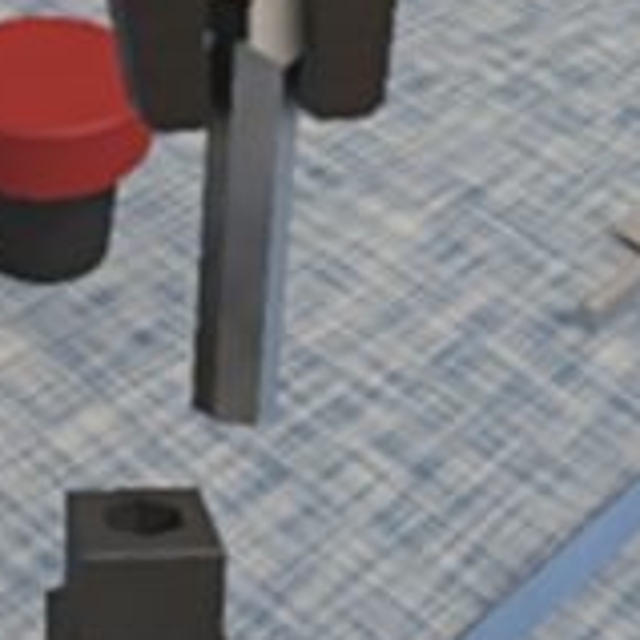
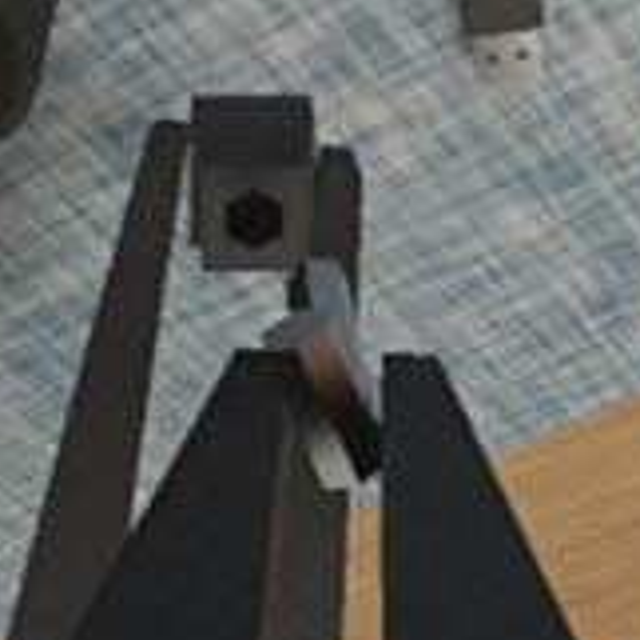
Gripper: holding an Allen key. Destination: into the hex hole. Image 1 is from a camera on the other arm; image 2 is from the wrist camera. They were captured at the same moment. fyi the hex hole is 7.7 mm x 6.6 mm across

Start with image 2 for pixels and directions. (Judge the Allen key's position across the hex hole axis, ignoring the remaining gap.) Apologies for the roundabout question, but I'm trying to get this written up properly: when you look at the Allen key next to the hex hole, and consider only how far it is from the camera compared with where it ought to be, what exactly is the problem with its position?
It's too far from the camera
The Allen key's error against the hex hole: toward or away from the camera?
Away
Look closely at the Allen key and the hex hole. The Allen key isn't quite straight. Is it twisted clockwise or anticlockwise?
anticlockwise
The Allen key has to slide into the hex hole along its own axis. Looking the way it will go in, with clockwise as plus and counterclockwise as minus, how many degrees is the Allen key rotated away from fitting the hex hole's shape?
-23°
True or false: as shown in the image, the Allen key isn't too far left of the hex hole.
True
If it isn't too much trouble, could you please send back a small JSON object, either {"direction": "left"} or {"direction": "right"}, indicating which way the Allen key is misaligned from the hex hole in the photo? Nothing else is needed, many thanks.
{"direction": "right"}
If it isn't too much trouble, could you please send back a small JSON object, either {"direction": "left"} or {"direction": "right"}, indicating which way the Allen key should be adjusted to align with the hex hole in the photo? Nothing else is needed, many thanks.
{"direction": "left"}
